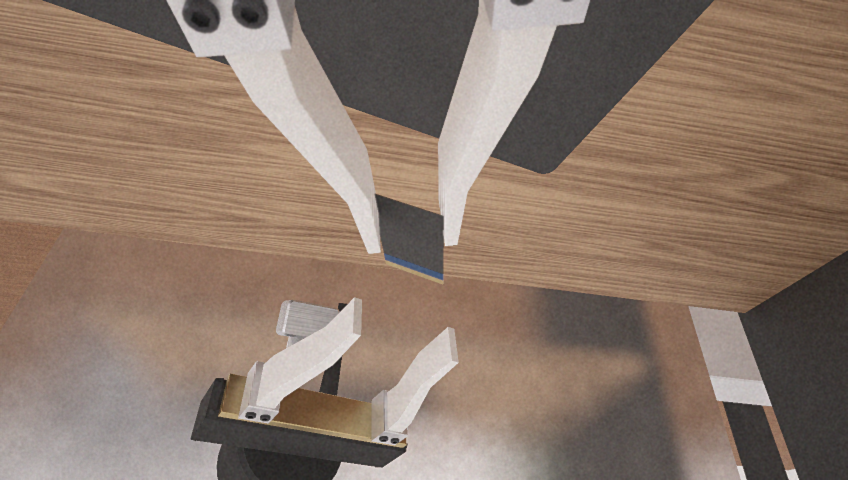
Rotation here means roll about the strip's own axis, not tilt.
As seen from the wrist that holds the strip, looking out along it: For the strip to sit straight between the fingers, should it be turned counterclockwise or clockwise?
counterclockwise
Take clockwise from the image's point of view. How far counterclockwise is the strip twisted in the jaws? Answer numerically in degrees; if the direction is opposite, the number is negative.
-27.9
